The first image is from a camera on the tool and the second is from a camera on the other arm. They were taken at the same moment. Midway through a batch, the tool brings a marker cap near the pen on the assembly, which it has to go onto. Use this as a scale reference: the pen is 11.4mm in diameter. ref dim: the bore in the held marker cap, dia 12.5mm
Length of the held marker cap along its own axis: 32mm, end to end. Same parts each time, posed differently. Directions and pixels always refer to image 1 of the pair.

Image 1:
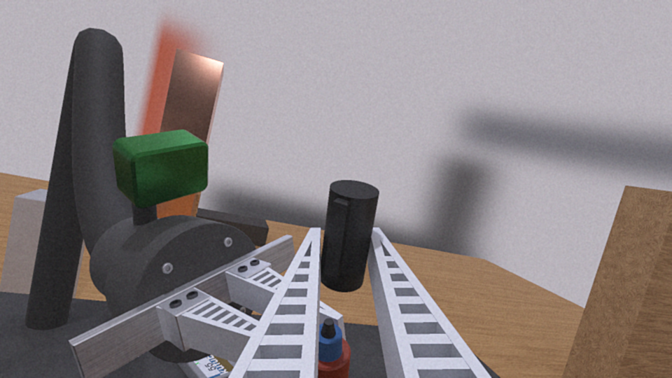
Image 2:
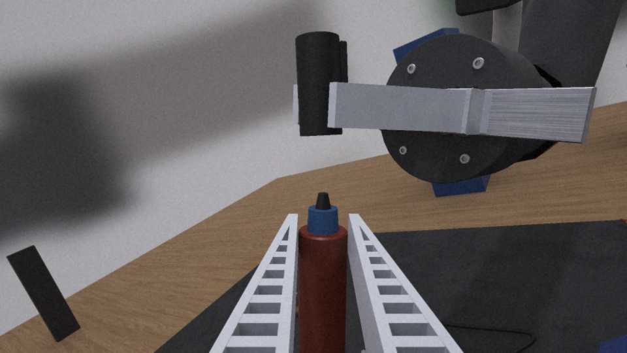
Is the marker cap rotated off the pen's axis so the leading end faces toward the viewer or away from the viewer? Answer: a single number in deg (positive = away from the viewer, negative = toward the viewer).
-1
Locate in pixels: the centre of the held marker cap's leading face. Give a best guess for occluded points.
(340, 278)

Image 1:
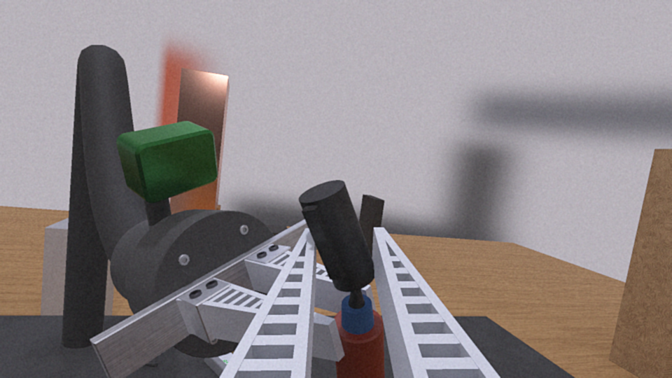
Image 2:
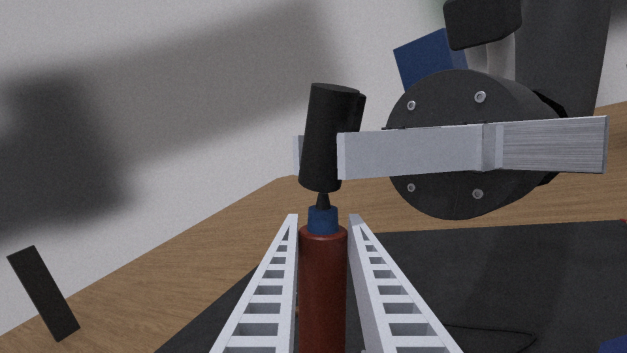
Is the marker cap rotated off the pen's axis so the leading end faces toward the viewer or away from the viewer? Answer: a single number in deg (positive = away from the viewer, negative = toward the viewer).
-2
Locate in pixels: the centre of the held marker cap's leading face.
(355, 277)

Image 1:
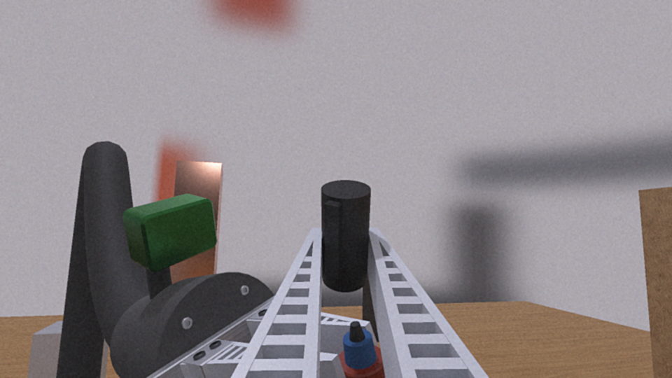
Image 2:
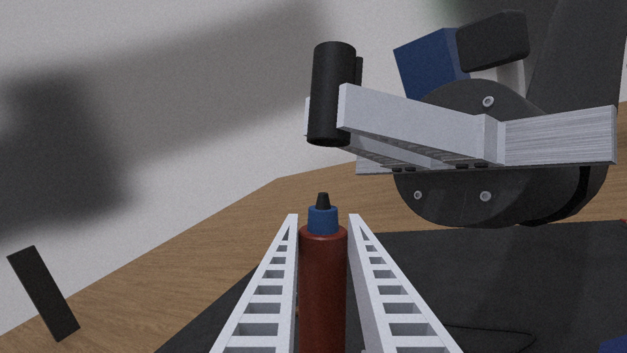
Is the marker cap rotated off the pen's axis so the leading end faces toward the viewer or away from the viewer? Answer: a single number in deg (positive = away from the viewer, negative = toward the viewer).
13
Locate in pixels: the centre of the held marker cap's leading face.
(344, 278)

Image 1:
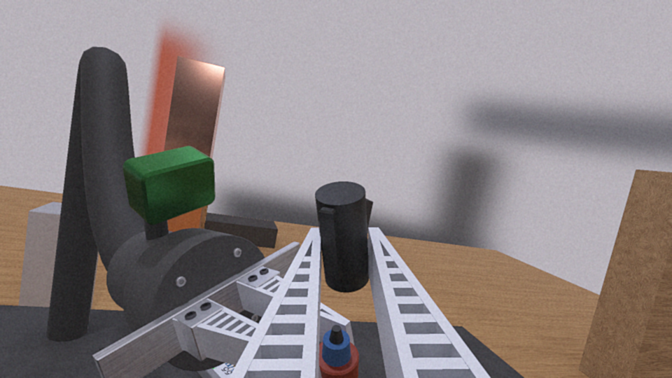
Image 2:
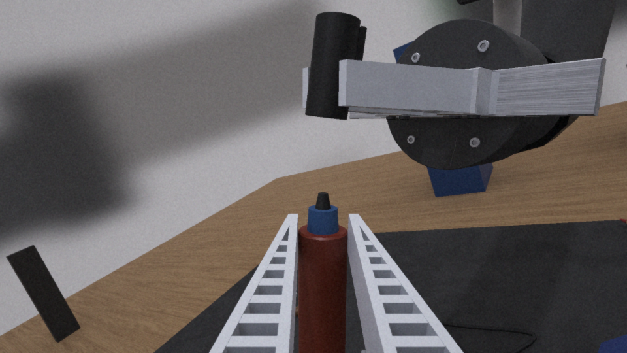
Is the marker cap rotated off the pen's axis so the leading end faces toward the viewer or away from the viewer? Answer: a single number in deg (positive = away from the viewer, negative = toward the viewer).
5
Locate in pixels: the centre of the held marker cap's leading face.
(347, 277)
